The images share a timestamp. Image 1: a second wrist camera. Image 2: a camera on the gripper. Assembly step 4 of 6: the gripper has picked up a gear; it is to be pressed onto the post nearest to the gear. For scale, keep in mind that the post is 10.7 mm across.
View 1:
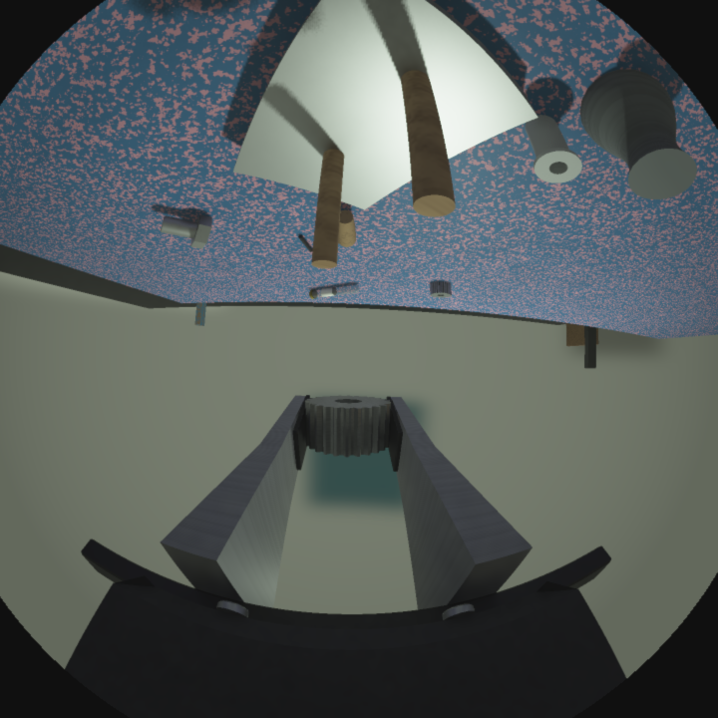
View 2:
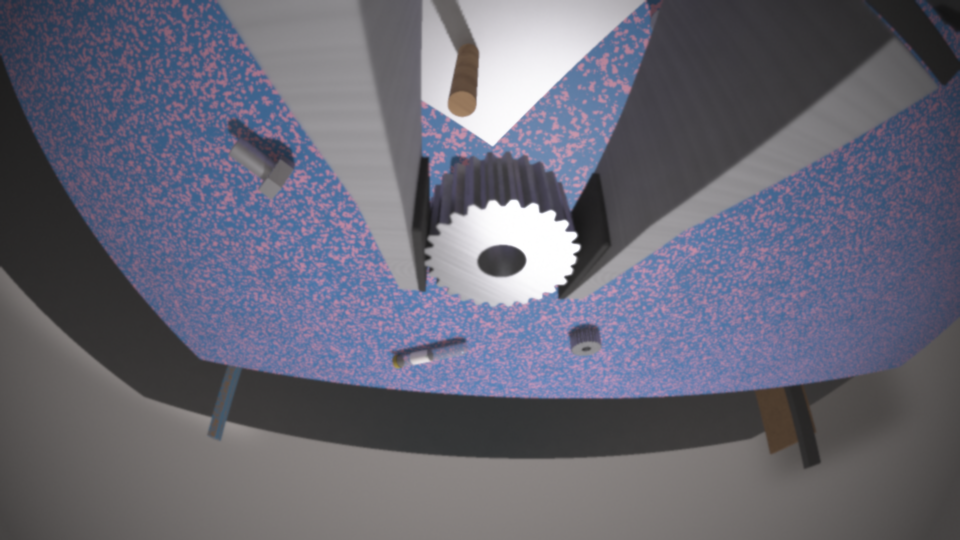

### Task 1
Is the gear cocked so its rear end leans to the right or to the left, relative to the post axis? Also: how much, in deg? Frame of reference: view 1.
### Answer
1° right

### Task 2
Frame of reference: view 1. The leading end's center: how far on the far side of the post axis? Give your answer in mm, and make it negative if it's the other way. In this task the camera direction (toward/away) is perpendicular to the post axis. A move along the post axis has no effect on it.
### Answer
0
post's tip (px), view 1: (324, 264)
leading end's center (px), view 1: (348, 401)
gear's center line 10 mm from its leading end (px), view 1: (347, 424)
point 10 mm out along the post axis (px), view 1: (322, 287)
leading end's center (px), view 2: (498, 209)
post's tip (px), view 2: (462, 104)
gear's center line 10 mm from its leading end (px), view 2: (500, 237)
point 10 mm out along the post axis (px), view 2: (460, 117)
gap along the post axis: 56 mm
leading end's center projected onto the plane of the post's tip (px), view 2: (495, 110)
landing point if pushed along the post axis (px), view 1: (353, 266)
